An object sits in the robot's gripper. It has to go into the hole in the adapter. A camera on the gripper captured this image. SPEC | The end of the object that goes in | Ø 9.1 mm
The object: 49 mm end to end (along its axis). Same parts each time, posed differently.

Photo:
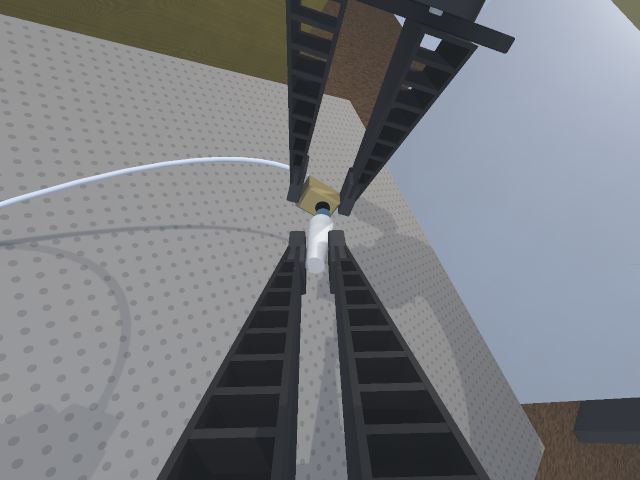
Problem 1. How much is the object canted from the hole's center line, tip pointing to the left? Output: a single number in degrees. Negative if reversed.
-6
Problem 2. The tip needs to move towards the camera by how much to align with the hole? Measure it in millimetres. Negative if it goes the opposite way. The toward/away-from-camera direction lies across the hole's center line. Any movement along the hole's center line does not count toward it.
-1.8
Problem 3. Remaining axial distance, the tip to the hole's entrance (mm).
12.1 mm

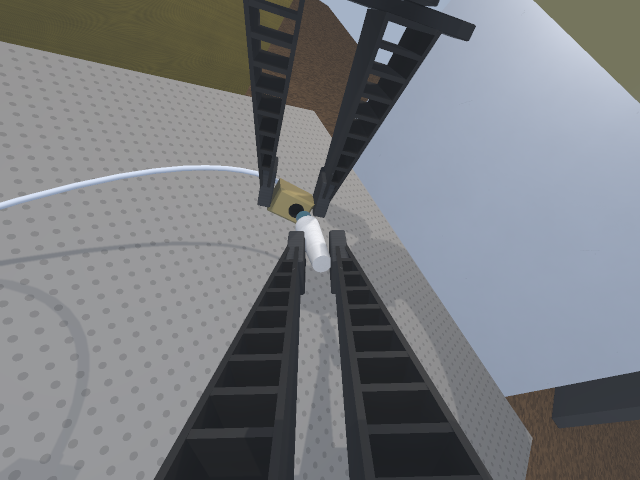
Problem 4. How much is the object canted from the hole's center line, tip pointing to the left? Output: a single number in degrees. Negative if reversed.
5
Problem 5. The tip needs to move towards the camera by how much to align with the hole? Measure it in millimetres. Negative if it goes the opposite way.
2.9
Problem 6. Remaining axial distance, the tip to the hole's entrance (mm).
4.5 mm

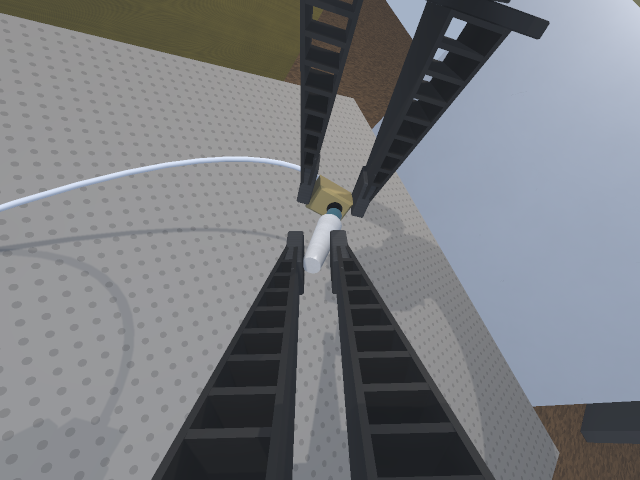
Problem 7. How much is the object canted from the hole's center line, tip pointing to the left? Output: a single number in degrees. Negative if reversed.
-15
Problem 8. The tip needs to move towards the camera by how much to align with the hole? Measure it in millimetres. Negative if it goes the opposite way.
1.4
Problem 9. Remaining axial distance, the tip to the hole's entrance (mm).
3.8 mm

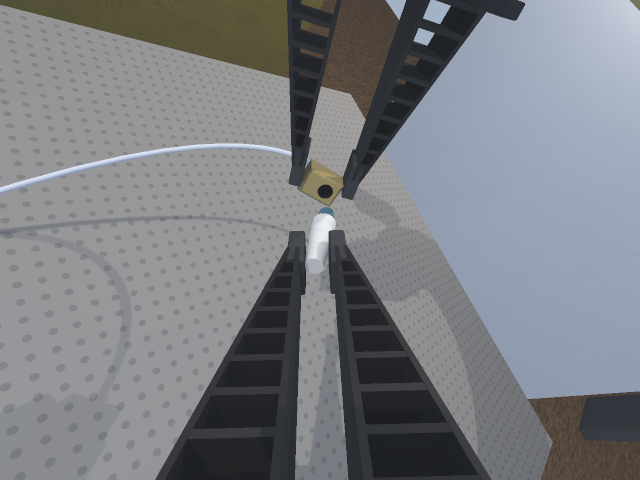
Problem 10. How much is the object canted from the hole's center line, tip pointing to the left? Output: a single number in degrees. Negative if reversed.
-9
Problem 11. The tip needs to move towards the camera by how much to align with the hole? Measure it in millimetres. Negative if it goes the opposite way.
7.4
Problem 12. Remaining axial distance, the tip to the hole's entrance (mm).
14.0 mm

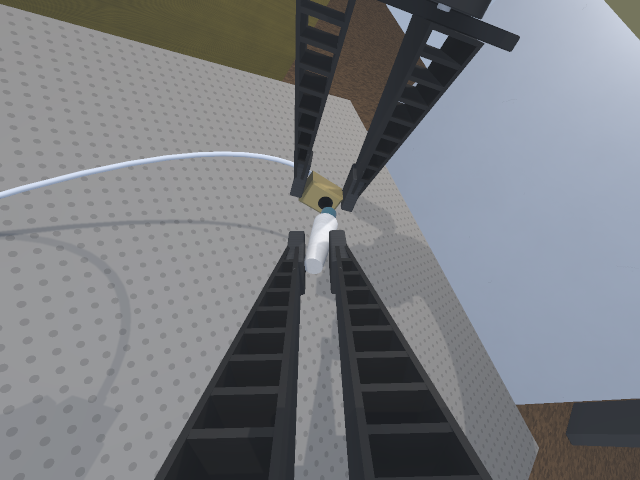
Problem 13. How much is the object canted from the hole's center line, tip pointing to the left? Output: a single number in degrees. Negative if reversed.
-11
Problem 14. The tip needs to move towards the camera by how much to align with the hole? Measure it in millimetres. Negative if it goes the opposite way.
-1.1
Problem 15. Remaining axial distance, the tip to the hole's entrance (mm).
15.1 mm

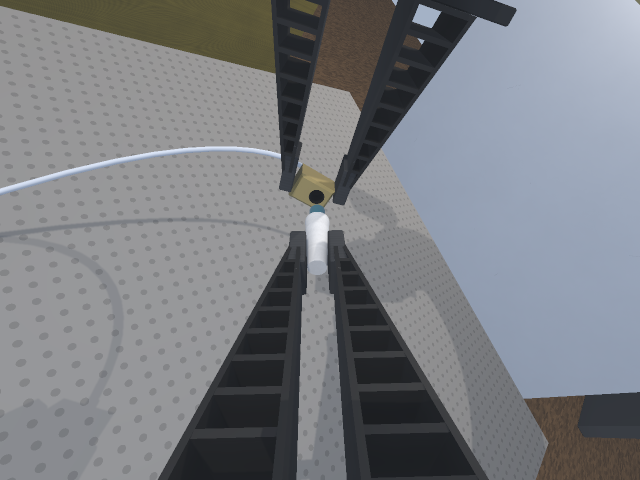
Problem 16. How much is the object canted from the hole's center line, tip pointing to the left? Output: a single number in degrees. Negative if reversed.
0
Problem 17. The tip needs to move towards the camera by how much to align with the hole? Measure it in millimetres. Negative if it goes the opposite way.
3.9
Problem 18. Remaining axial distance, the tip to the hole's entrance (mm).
10.1 mm
